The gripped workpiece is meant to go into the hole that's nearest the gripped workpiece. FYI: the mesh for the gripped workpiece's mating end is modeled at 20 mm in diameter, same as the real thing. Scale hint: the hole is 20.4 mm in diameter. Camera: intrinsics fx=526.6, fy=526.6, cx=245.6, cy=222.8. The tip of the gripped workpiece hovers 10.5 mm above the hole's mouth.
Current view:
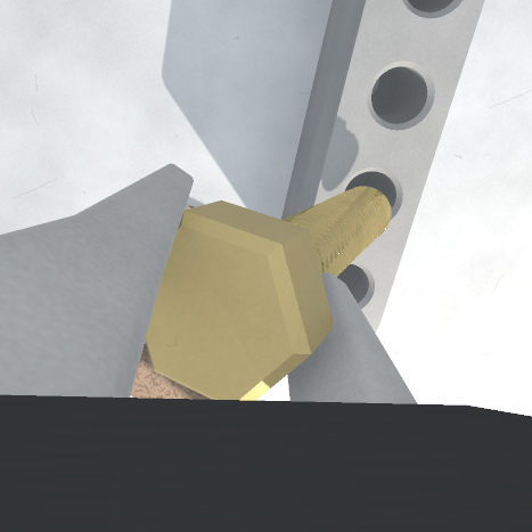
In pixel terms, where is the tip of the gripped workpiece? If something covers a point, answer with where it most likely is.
(365, 212)

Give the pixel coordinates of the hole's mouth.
(371, 198)

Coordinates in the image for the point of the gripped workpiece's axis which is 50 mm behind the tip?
(326, 238)

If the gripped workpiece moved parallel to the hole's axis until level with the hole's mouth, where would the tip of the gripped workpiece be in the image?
(359, 203)

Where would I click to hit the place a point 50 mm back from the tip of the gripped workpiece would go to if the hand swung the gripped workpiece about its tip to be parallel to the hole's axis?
(405, 269)

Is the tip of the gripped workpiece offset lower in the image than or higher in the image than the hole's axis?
Lower

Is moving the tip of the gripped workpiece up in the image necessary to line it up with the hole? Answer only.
Yes

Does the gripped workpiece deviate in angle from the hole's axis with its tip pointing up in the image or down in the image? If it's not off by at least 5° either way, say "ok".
Down

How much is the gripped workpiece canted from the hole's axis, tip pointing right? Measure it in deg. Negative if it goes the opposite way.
25

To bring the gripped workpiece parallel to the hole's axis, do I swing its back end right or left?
Right

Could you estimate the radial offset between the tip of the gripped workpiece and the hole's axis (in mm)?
5.0 mm

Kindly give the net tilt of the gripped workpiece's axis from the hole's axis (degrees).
27°
